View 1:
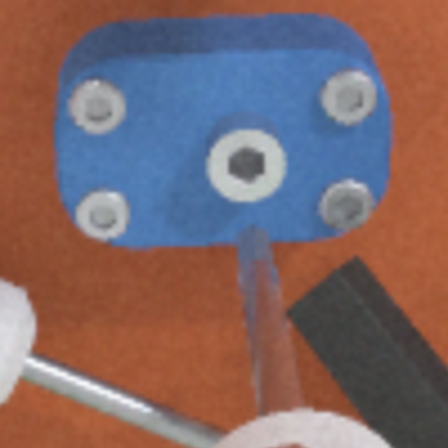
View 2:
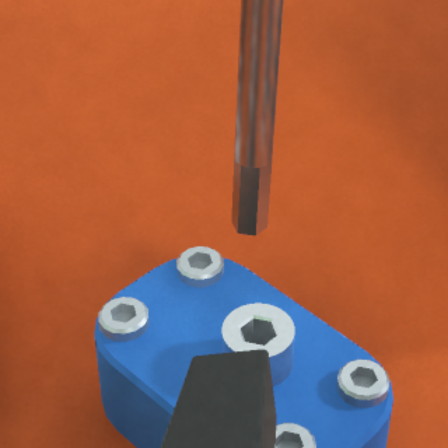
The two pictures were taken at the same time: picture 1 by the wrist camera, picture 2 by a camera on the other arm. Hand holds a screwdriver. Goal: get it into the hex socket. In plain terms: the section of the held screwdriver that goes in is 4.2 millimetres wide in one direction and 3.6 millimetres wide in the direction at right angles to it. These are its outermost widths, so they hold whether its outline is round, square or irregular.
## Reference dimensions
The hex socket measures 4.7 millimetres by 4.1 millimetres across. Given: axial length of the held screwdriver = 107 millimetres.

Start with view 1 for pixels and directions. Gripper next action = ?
Tilt the screwdriver's back end 2.4 degrees away from the camera, pivoting on its tip. Turn it 4.3 degrees clockwise, as seen from its back end. Move the screwdriver 0.08 cm right and 0.13 cm toward the camera. Then slide it straight in.
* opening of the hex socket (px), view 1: (246,166)
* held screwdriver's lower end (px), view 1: (252,241)
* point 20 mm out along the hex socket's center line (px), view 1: (258,236)
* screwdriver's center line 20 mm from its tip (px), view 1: (265,317)
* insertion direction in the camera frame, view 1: [-0.03, -0.48, 0.87]
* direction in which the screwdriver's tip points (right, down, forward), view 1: [-0.03, -0.45, 0.89]
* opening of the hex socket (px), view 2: (258,329)
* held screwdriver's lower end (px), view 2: (249,226)
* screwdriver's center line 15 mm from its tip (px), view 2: (255,119)
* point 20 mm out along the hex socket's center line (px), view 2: (261,211)
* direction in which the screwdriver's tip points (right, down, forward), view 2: [-0.08, 0.79, 0.61]
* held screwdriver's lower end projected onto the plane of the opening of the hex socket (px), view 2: (247,333)
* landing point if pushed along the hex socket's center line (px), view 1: (241,177)
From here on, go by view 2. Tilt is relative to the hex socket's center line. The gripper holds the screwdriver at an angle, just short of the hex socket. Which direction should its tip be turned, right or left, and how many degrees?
Right, 1.6 degrees
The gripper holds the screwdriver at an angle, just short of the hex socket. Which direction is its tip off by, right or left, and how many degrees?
Left, 1.6 degrees
